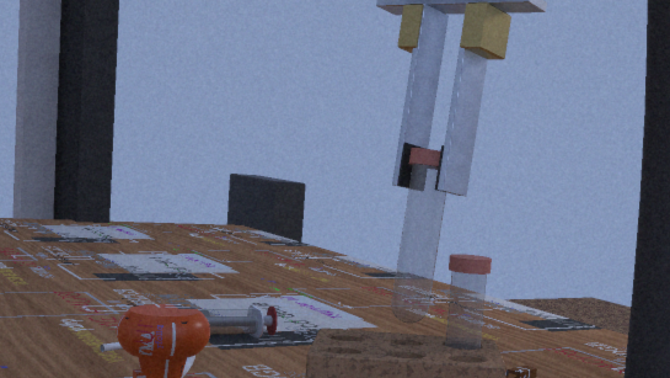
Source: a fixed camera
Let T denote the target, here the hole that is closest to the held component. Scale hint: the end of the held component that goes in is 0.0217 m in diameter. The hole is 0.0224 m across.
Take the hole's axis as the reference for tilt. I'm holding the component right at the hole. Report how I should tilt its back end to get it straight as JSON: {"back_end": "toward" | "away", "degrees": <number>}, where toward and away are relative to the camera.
{"back_end": "toward", "degrees": 5}
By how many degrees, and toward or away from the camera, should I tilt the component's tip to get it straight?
5 degrees, away from the camera.
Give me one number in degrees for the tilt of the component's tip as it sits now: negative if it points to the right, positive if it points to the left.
+4°
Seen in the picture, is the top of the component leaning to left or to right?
right
